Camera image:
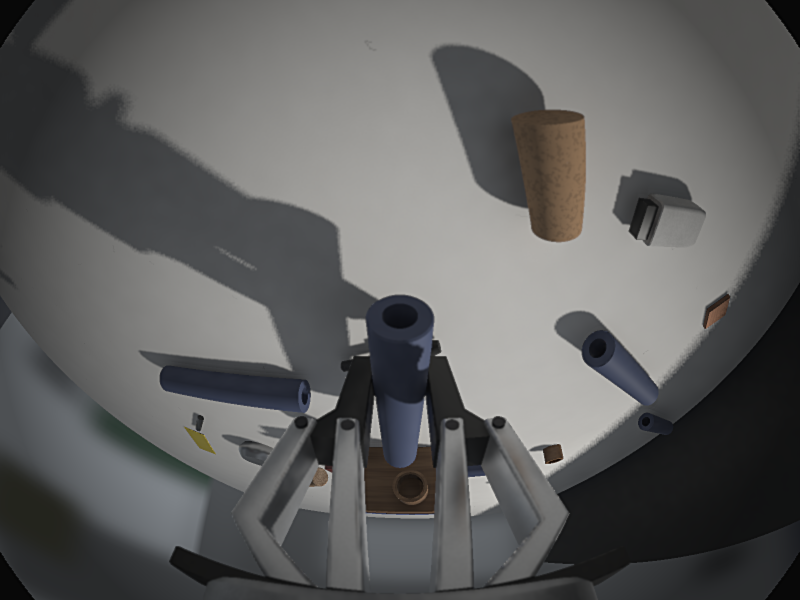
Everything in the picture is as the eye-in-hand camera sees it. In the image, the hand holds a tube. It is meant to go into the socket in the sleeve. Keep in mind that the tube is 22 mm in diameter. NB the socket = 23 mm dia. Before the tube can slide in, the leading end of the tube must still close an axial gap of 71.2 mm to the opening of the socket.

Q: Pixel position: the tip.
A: x=399, y=452

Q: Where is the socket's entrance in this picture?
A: x=410, y=485

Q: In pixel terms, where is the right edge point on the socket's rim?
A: x=423, y=485

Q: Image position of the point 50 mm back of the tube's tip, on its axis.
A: x=399, y=423

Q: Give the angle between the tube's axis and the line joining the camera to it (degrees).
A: 18.7°

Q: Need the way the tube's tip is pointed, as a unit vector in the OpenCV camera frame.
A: [0.00, 0.75, 0.66]

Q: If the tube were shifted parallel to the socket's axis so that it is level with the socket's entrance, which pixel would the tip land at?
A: x=408, y=474

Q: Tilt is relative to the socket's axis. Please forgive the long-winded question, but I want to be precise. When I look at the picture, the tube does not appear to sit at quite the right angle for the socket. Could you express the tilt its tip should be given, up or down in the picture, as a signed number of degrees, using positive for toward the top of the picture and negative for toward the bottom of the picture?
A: +1.9°

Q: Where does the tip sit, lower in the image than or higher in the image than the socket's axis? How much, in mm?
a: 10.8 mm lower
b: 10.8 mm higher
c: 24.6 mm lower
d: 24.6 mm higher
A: b

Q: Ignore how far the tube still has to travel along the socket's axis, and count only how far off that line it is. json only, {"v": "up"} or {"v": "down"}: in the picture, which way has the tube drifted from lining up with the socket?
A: {"v": "up"}

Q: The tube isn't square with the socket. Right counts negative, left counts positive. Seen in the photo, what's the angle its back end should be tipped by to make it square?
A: 6.2°

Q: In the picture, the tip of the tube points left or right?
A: left
